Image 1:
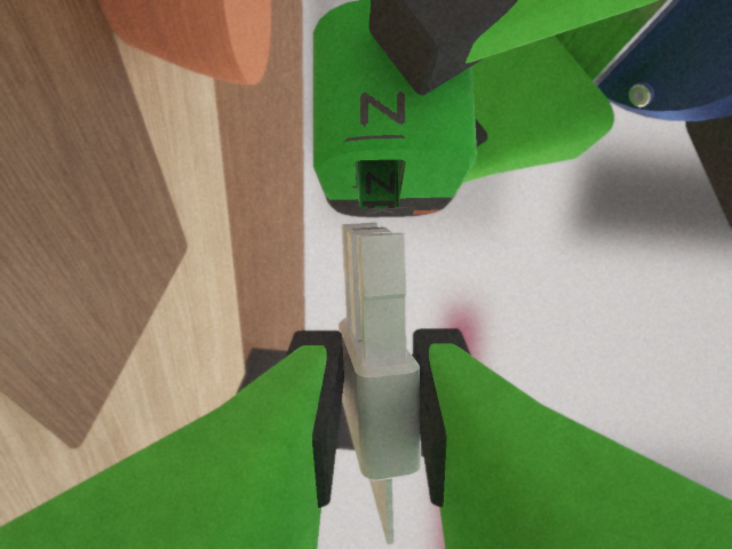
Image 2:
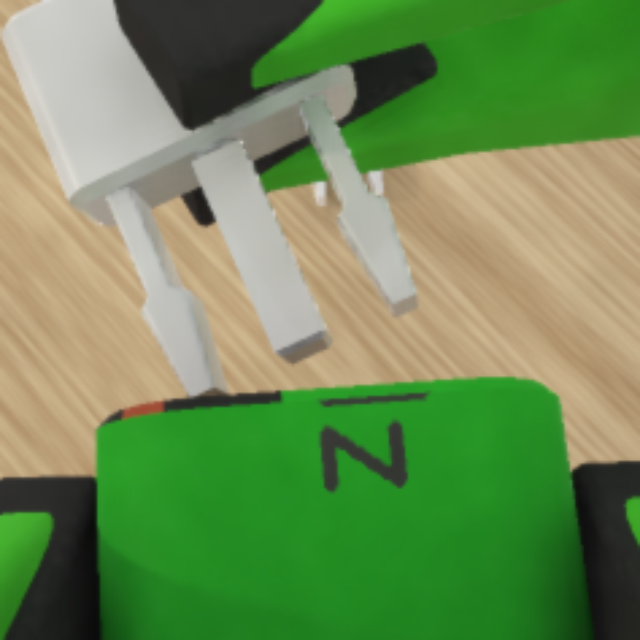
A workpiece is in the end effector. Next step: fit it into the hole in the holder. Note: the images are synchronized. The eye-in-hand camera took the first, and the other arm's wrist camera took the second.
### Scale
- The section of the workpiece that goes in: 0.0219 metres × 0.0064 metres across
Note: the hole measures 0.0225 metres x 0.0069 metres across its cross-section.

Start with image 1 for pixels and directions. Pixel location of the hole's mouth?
(379, 188)
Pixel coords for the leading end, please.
(368, 228)
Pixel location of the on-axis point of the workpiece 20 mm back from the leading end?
(373, 346)
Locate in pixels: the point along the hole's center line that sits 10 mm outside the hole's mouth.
(380, 251)
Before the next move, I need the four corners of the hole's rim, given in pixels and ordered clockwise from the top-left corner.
(352, 160), (406, 159), (398, 208), (359, 208)
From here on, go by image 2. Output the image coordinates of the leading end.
(307, 351)
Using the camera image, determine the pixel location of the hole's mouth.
(344, 416)
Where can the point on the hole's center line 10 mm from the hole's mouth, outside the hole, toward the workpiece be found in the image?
(333, 294)
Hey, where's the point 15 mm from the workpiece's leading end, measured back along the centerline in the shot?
(235, 191)
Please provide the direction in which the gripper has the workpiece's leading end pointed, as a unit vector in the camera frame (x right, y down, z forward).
[0.40, 0.90, -0.19]
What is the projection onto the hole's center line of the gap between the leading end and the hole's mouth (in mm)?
6
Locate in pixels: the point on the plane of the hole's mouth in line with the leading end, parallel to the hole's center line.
(313, 422)
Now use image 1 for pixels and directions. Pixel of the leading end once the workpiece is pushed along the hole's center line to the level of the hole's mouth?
(368, 193)
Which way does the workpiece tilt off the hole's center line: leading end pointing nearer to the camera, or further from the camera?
nearer
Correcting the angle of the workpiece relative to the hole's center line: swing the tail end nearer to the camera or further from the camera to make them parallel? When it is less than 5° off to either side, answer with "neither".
nearer
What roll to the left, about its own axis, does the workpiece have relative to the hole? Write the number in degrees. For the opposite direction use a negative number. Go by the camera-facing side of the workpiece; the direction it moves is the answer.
-11
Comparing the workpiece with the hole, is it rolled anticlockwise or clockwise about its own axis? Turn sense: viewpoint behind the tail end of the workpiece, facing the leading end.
clockwise
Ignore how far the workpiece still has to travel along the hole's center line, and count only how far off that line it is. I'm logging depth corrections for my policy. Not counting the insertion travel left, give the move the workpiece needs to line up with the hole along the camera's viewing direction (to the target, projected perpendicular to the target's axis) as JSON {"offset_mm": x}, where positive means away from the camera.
{"offset_mm": -2}
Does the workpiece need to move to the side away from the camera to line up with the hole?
No
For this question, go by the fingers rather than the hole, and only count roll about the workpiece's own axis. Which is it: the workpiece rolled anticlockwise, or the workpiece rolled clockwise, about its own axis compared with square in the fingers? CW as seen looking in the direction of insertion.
clockwise
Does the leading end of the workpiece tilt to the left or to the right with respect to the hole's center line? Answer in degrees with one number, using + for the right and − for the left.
-1
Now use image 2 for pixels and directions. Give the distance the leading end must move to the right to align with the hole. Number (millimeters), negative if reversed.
3
